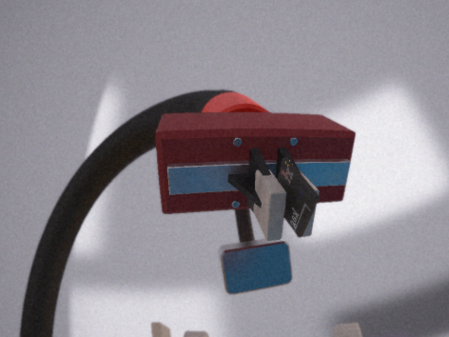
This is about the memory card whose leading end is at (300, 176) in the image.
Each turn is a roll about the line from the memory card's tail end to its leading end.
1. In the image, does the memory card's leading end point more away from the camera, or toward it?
toward
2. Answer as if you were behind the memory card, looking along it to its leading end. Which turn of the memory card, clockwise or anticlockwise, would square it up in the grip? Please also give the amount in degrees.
20 deg anticlockwise
